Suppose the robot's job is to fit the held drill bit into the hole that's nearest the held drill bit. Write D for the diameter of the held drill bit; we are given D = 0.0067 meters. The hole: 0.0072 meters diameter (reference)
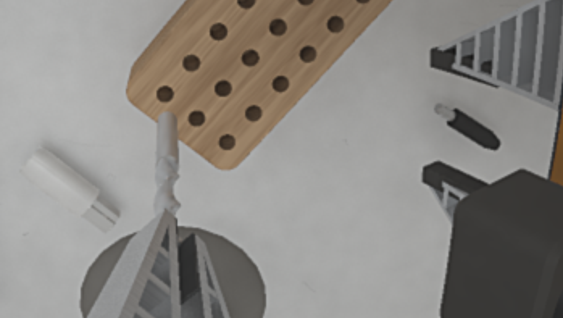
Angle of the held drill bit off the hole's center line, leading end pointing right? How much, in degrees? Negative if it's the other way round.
0
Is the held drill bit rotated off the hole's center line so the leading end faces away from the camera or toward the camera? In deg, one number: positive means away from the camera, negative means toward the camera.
0
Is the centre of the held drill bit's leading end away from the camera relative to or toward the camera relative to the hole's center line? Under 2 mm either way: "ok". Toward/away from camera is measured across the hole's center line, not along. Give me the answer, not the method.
ok
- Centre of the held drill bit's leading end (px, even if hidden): (167, 120)
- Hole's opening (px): (165, 94)
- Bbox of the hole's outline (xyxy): [156, 85, 174, 102]
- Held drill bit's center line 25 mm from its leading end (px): (167, 147)
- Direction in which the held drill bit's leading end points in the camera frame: [0.00, -0.50, 0.86]
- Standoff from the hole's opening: 34.1 mm
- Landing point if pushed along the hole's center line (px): (167, 92)
